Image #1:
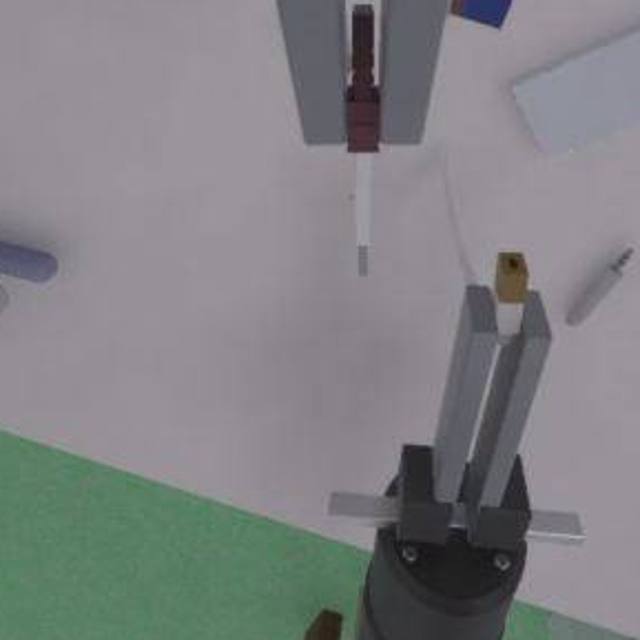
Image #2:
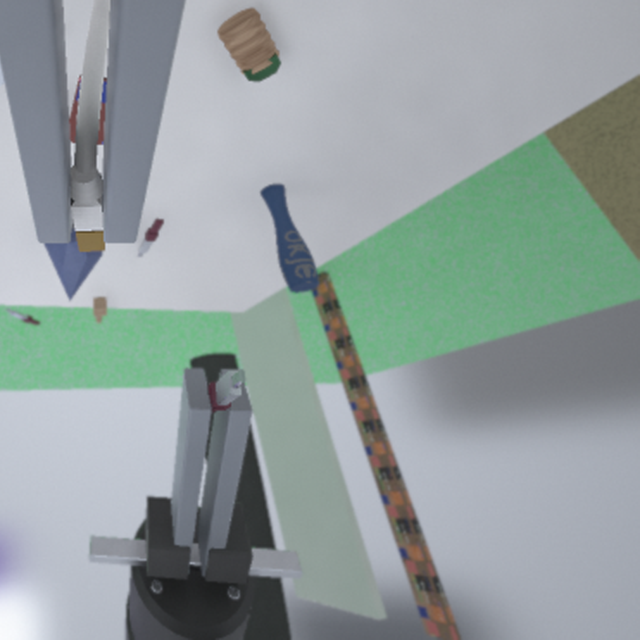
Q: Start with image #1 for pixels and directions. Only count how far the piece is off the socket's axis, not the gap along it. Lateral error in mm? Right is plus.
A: -36.1 mm
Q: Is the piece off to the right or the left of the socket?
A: It's off to the left.
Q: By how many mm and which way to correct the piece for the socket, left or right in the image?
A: 36.1 mm right
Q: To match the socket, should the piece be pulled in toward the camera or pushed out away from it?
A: Pushed out
